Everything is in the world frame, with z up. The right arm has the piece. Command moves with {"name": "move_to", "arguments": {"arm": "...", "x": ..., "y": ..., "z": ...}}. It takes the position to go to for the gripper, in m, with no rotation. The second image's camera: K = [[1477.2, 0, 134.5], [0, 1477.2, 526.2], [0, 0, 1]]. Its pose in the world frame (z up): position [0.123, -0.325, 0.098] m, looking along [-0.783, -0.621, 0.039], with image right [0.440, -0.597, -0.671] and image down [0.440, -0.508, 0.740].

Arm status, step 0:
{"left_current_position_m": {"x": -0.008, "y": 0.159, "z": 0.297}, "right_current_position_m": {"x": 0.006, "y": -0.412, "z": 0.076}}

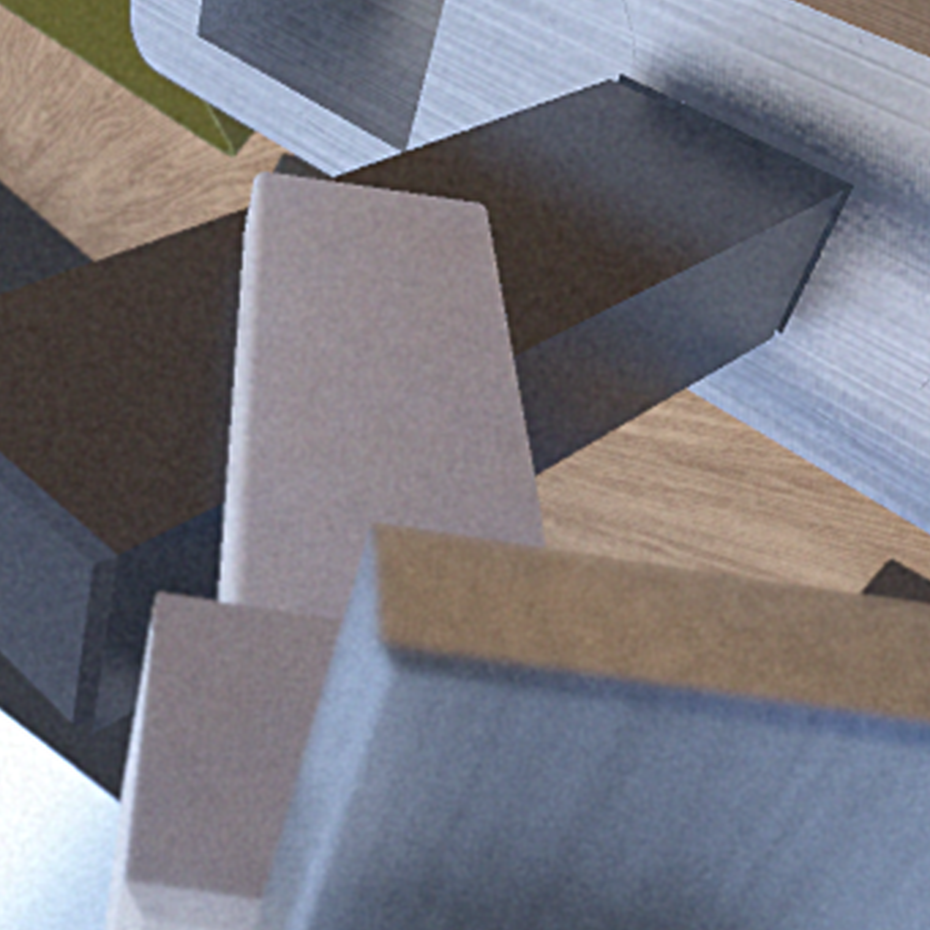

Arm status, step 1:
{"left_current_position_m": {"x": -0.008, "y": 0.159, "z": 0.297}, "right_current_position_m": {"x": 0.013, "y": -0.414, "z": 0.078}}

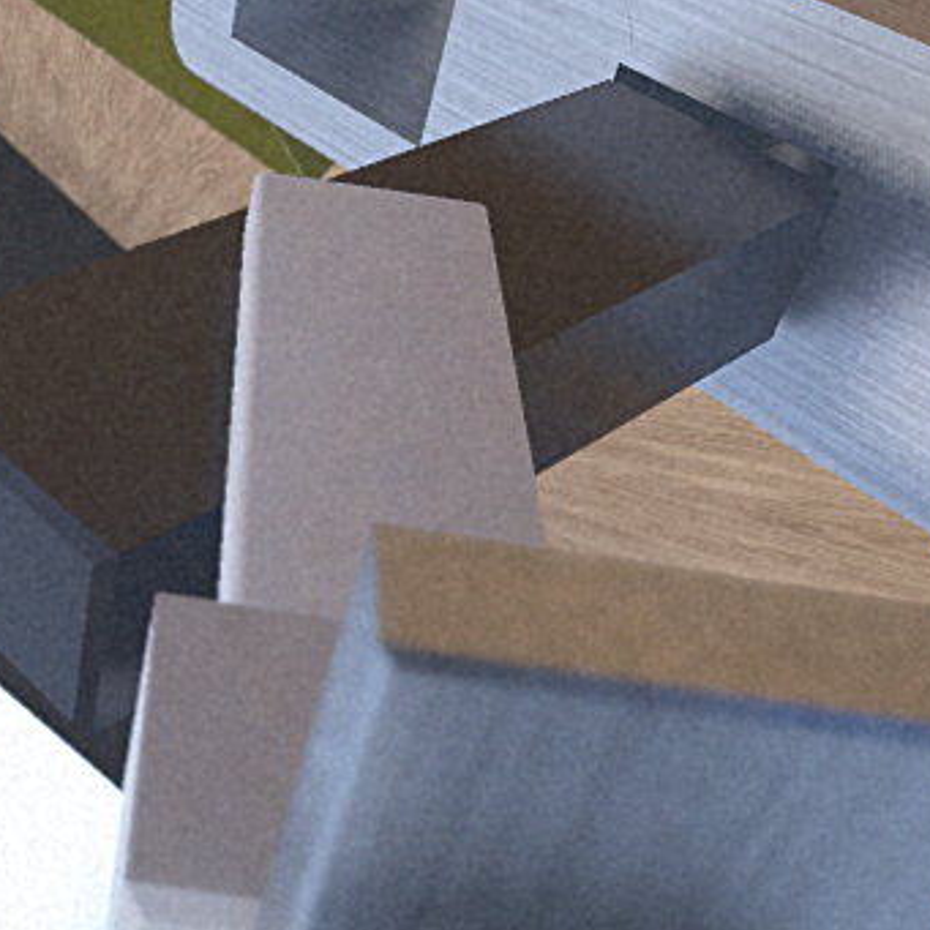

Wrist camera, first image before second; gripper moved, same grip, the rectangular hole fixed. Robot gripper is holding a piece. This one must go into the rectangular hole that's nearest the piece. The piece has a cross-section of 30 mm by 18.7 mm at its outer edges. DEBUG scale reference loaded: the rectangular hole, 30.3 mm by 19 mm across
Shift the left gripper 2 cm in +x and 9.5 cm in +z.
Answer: {"name": "move_to", "arguments": {"arm": "left", "x": 0.012, "y": 0.159, "z": 0.392}}
